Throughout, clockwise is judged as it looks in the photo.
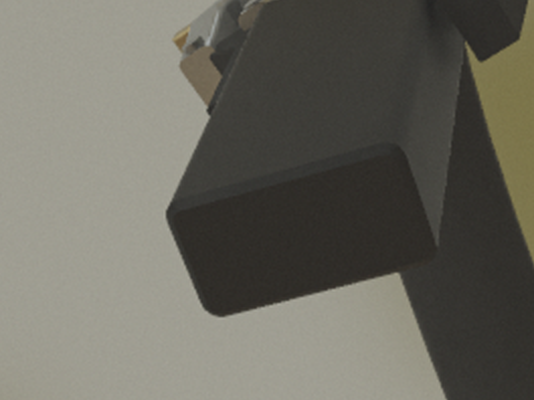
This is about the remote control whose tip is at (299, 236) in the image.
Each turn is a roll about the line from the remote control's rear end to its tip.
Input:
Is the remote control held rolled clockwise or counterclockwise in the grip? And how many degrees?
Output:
16° clockwise

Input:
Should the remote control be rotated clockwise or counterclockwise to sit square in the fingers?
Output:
Counterclockwise
